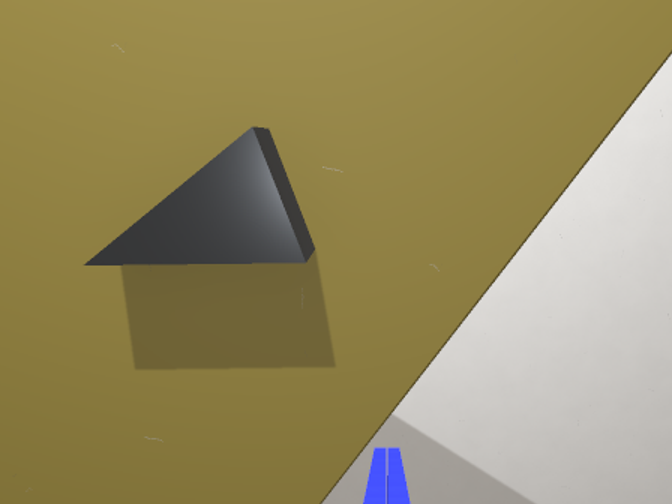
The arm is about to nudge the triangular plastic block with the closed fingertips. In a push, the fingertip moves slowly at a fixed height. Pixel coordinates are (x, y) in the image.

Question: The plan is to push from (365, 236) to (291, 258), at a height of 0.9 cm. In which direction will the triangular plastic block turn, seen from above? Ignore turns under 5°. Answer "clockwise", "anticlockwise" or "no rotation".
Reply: clockwise
